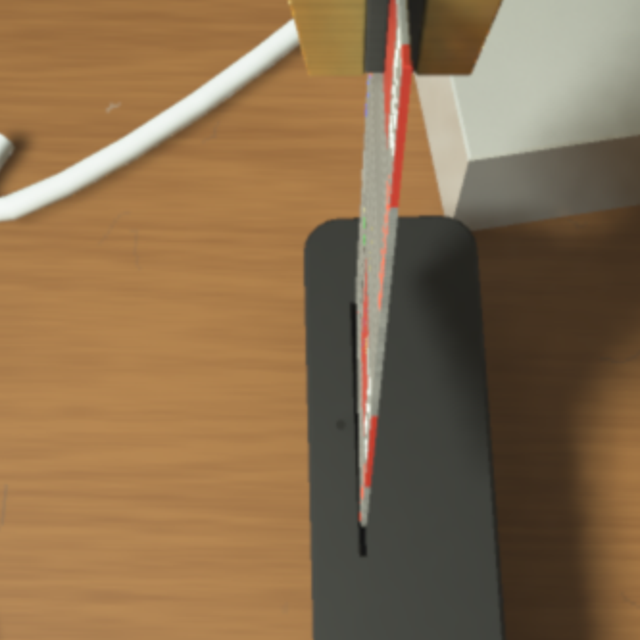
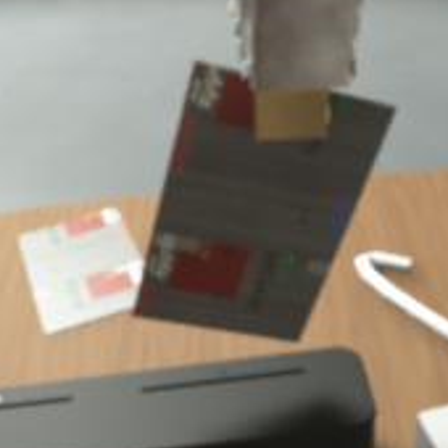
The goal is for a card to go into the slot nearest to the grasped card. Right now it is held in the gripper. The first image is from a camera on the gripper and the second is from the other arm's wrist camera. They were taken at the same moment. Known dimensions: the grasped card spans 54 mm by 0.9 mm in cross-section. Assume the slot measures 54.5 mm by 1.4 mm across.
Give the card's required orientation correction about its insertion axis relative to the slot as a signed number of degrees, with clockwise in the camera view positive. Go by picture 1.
-2°
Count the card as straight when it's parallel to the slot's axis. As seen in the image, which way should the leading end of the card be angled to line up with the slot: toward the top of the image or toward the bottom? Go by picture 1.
top
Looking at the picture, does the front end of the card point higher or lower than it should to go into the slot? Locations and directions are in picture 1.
lower
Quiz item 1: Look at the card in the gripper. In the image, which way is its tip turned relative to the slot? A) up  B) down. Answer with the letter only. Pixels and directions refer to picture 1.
B
